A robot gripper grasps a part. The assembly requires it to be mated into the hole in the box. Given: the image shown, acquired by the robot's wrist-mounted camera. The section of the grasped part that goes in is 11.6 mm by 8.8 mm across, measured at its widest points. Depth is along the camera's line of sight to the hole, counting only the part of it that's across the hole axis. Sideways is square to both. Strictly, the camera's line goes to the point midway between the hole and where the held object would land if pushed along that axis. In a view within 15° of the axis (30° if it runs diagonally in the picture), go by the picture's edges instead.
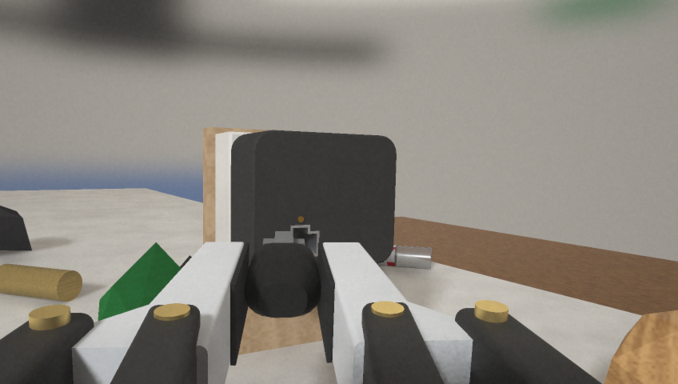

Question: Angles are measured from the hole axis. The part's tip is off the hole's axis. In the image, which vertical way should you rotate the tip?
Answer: Down
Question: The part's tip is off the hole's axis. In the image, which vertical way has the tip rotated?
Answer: Up
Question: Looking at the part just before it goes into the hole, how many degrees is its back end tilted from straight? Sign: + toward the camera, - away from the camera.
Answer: +16°
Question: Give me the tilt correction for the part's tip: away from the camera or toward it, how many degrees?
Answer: Toward the camera, 16°
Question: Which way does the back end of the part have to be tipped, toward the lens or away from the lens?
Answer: Away from the lens
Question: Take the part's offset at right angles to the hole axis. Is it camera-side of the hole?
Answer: Yes.
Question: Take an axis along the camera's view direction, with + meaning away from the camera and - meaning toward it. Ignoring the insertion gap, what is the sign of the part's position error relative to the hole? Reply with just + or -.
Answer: -
